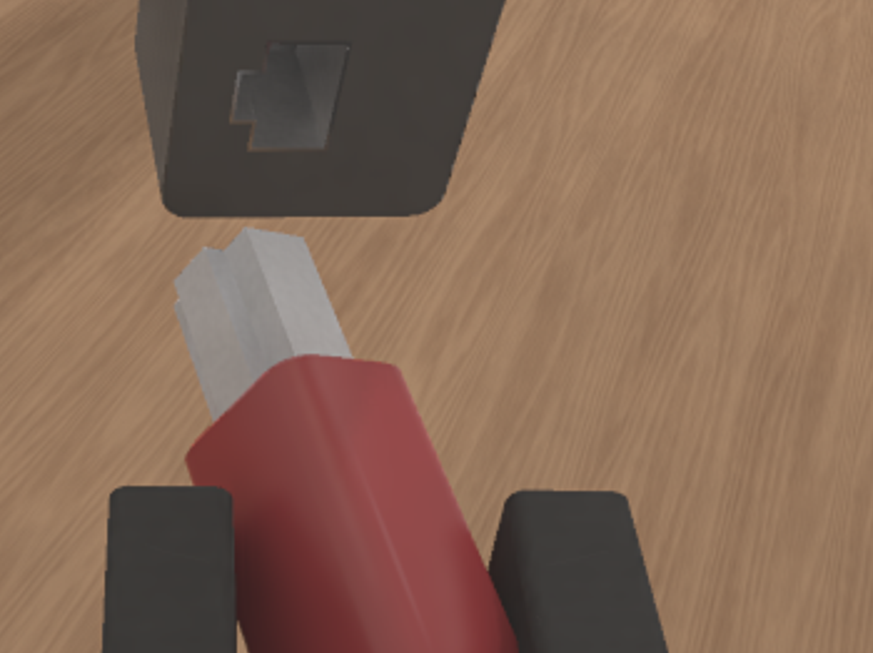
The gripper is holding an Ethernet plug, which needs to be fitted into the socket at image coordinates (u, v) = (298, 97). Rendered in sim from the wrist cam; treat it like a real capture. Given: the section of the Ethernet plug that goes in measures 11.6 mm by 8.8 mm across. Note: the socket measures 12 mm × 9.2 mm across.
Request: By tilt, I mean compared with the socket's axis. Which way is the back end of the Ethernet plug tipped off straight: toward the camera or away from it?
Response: The back end is tipped away from the camera.
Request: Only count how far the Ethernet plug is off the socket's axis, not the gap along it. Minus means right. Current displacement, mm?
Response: 9.2 mm
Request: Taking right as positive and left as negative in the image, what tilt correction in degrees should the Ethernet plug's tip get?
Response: 7°
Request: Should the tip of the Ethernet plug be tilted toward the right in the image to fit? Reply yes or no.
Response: yes
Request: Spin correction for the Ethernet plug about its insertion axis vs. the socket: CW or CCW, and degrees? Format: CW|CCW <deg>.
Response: CCW 25
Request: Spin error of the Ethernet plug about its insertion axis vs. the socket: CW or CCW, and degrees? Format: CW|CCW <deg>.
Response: CW 25
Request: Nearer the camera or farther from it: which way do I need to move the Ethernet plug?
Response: Nearer the camera.
